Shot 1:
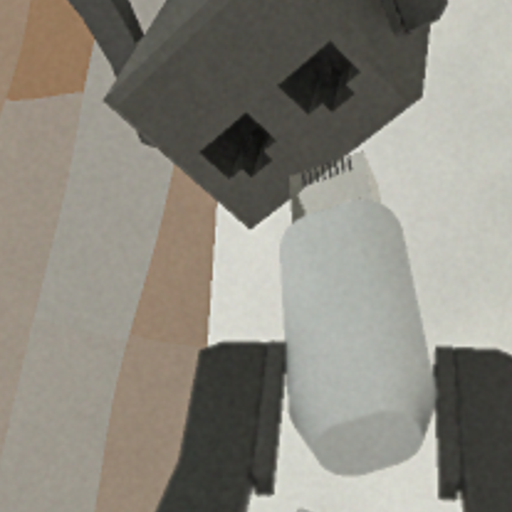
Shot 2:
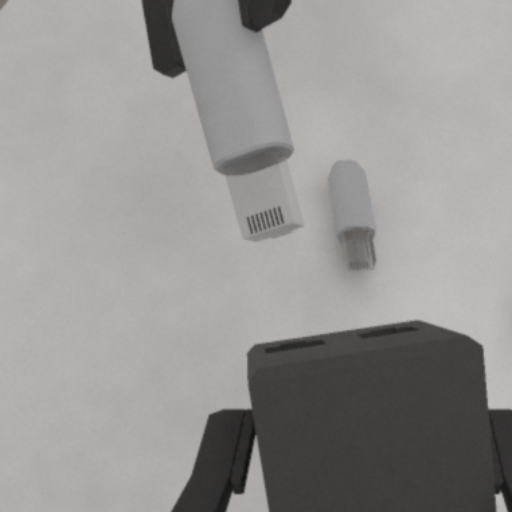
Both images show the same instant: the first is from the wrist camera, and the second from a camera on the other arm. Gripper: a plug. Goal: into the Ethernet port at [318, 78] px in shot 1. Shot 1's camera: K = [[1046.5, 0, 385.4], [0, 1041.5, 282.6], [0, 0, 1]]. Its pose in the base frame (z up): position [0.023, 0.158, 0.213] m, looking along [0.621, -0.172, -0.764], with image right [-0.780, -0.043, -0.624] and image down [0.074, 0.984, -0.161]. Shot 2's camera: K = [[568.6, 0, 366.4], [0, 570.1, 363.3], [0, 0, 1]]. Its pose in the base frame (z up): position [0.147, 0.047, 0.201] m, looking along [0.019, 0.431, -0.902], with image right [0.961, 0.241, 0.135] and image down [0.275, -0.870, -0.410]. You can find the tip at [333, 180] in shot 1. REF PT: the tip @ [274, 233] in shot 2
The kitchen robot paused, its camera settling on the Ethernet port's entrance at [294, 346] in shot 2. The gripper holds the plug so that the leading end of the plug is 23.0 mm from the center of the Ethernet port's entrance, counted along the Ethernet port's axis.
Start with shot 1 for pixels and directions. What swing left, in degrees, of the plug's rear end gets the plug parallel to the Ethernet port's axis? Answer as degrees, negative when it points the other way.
11
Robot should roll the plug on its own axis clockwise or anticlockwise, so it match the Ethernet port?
anticlockwise
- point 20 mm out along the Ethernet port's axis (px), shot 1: [301, 139]
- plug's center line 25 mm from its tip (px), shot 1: [348, 288]
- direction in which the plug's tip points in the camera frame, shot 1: [-0.11, -0.63, 0.76]
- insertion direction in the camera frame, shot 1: [0.08, -0.60, 0.79]
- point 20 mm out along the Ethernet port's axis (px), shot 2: [280, 246]
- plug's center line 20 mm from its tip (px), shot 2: [248, 137]
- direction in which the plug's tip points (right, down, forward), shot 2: [0.26, 0.96, 0.06]
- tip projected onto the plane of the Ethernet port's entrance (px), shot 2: [290, 342]
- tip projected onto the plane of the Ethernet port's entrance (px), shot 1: [350, 107]
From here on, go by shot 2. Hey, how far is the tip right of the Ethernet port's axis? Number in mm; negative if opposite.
-0.7
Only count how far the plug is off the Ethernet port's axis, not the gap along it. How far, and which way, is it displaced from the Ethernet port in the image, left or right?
0.7 mm left
